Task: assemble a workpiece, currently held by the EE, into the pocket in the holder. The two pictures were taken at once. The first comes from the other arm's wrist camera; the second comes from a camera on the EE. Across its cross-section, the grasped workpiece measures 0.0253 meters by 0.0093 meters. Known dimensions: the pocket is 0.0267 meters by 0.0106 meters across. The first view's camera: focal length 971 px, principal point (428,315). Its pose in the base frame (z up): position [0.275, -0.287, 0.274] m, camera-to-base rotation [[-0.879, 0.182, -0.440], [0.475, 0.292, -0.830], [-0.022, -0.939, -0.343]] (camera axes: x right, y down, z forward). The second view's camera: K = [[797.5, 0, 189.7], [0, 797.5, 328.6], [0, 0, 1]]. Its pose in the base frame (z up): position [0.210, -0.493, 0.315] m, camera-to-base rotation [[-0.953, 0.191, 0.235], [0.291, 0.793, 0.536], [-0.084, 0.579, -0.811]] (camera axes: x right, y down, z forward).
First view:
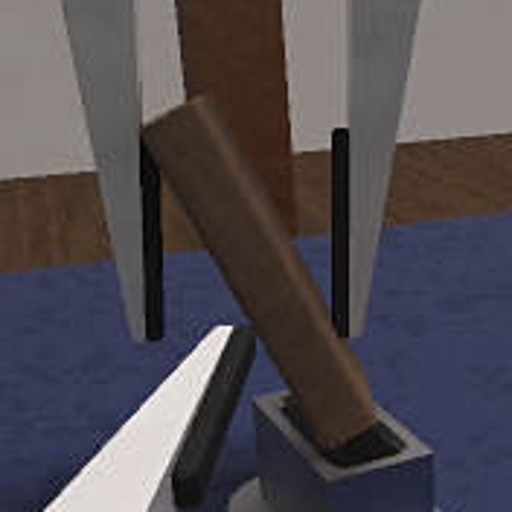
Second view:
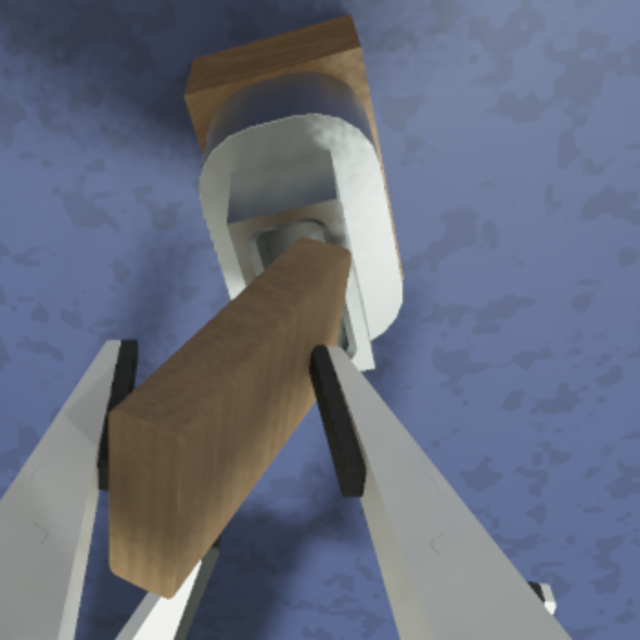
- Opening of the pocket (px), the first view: (336,423)
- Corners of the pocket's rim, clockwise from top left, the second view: (253,238), (319,223), (351,356), (291,367)
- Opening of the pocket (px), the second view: (304,300)
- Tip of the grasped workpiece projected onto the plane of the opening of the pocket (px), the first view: (346,423)
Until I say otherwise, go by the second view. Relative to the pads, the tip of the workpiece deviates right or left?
Right
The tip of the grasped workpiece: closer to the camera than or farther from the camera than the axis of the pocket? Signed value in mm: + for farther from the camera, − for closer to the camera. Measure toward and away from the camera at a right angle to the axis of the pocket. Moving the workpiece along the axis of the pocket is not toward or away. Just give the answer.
0.7
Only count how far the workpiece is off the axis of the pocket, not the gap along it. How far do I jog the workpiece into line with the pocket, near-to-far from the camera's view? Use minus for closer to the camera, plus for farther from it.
-0.7 mm
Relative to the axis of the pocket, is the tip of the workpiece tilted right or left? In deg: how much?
Right, 23°
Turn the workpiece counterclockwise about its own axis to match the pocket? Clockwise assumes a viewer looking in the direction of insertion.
Yes
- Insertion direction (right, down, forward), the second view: [0.08, -0.58, 0.81]
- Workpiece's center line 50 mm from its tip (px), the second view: (156,495)
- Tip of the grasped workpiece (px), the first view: (346,408)
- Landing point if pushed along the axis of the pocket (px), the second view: (313,303)
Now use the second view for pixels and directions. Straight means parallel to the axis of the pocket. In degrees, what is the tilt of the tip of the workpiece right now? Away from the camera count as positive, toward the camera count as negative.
+9°
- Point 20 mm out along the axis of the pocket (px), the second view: (308,375)
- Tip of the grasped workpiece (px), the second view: (314,312)
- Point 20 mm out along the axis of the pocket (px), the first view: (329,307)
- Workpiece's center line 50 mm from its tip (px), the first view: (186,127)
